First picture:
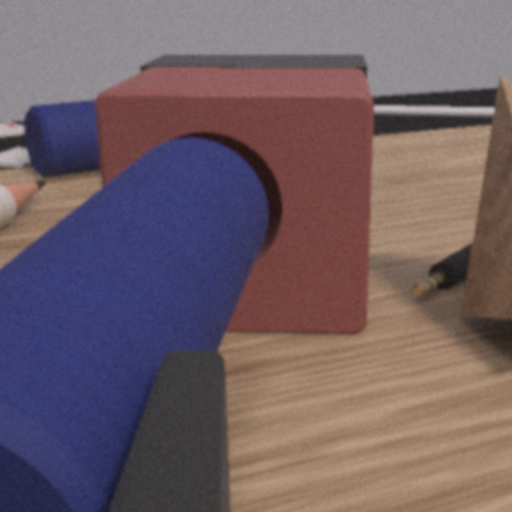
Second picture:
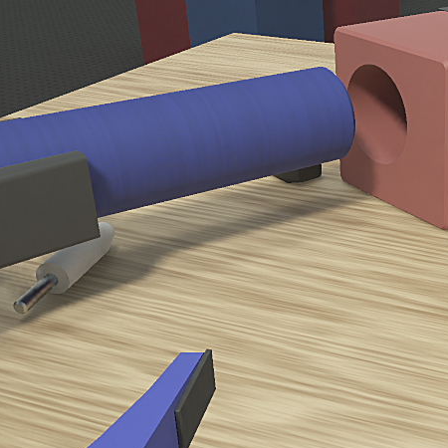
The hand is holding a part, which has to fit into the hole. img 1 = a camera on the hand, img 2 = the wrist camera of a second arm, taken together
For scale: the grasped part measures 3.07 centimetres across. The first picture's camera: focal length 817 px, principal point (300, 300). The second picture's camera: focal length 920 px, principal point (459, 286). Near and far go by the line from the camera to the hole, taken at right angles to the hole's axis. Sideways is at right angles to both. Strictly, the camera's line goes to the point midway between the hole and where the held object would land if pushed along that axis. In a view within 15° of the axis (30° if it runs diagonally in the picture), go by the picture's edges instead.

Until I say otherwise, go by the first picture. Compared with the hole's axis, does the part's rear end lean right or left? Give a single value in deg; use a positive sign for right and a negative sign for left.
-2

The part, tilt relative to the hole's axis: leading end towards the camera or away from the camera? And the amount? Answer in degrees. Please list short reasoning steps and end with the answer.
Leading end at (196, 209)
50 mm back along its center line: (129, 298)
If it were straight, that would be at (144, 298)
The difference has a component of 7.3 px away from the camera
At about 5.98 px/mm, that's 7.3 / 5.98 = 1.2 mm
Its rear end leans asin(1.2 / 50) = 1° that way, so its leading end points towards the camera
=> towards, 1 degree

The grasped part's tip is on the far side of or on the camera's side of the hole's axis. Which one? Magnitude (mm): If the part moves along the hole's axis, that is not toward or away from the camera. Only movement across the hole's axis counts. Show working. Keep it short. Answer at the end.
The first picture: leading end at (196, 209), hole at (207, 207)
The second picture: leading end at (333, 112), hole at (375, 114)
Let g be the gap along the axis, d the offset away from the first picture's camera, and s the offset to the right in the first picture
s ≈ -1.9 mm
In the first picture it looks 1.6 mm out along the axis: 0.3 g + 0.95 d + 0.02 s = 1.6
In the second picture it looks 13.6 mm out along the axis: 0.82 g + 0.45 d - 0.35 s = 13.6
Solving: g = 17.9 mm, d = -3.9 mm
=> camera's side, 3.9 mm

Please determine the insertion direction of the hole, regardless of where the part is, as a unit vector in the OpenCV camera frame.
[0.04, -0.37, 0.93]

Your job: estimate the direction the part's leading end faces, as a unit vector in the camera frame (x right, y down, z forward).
[0.08, -0.37, 0.92]

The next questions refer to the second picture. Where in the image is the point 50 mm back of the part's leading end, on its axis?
(191, 142)

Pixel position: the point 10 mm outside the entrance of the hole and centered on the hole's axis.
(352, 120)

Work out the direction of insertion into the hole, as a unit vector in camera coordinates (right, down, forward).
[0.75, -0.30, 0.59]

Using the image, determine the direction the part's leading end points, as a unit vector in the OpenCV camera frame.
[0.78, -0.28, 0.56]

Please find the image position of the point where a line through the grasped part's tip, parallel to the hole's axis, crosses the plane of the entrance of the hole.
(376, 102)

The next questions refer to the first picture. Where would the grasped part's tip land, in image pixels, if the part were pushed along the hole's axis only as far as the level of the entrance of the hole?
(208, 188)

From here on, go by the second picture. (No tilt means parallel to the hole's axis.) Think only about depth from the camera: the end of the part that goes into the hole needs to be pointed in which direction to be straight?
Away from the camera
